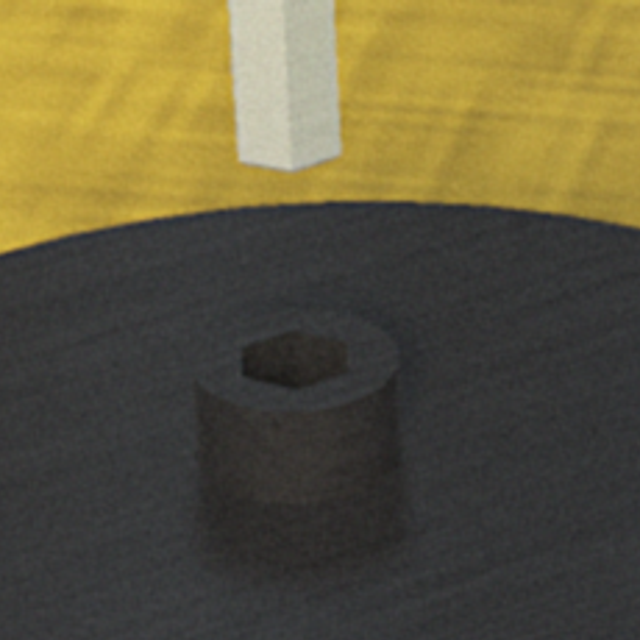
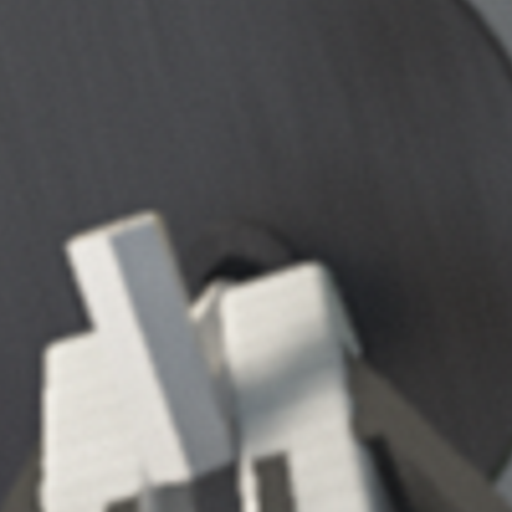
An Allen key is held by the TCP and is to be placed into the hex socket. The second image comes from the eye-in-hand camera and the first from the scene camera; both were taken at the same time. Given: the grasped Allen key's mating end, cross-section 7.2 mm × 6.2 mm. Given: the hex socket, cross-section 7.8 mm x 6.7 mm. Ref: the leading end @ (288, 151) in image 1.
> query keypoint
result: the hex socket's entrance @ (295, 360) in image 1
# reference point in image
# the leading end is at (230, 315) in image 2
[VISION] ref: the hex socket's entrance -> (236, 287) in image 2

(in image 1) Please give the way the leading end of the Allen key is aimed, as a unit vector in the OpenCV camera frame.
[0.03, 0.83, 0.56]
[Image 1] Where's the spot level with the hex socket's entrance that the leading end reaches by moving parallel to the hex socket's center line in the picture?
(298, 353)
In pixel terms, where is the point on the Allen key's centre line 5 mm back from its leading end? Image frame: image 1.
(284, 76)
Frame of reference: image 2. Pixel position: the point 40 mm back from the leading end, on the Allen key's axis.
(183, 412)
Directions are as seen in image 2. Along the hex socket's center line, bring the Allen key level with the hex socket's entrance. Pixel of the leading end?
(244, 290)
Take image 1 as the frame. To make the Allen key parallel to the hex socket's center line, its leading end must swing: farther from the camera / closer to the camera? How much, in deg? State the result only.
farther, 1 deg
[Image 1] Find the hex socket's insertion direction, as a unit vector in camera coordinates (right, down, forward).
[0.02, 0.82, 0.57]
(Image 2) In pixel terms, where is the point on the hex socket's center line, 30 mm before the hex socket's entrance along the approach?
(203, 343)
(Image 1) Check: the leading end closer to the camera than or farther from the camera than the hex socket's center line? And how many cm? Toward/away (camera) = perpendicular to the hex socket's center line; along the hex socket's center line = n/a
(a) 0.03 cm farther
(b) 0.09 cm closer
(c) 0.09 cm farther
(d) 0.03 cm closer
c
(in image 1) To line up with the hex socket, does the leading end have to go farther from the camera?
no
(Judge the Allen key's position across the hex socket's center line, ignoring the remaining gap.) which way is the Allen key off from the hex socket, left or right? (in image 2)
right
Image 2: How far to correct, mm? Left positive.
0.8 mm
